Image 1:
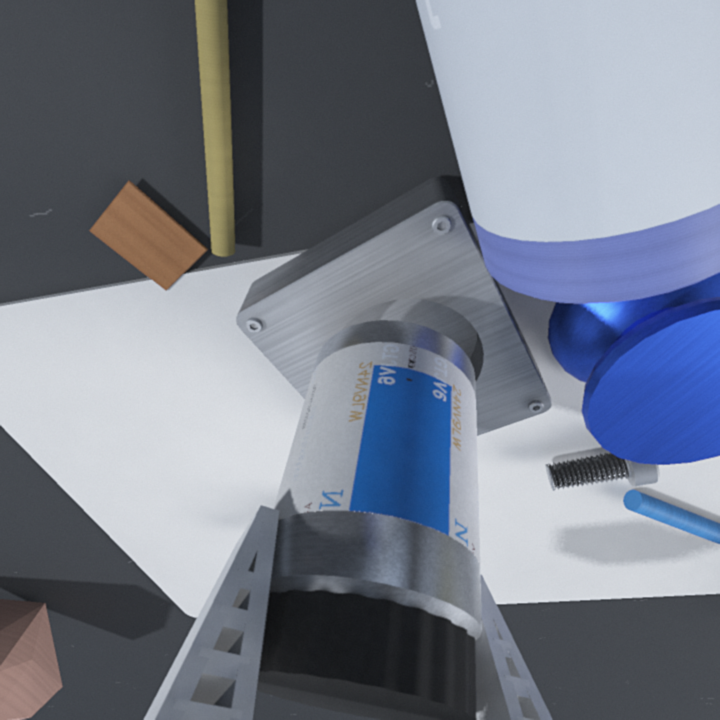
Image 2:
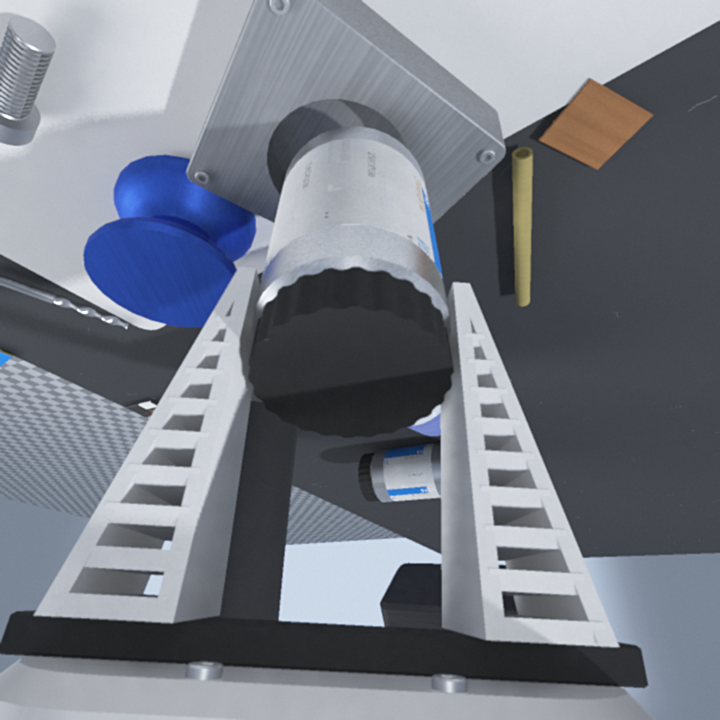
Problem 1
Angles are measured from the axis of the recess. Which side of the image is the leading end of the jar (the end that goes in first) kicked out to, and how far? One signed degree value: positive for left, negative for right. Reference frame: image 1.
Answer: -6.8°

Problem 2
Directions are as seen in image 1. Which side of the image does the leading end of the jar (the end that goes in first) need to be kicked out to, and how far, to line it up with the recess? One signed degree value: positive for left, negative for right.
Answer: 6.8°

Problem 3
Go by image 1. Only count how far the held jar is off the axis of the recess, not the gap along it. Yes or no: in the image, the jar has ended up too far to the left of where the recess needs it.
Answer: Yes

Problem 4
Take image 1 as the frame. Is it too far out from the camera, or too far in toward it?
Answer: Too far in toward the camera, 5 mm.

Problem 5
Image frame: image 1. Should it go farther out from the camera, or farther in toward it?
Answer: Farther out from the camera, 5 mm.

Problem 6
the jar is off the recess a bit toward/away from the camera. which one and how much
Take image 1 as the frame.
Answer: toward, 5 mm

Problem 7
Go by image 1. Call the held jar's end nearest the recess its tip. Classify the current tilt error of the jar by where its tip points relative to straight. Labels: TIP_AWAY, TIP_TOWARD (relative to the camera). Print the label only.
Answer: TIP_TOWARD
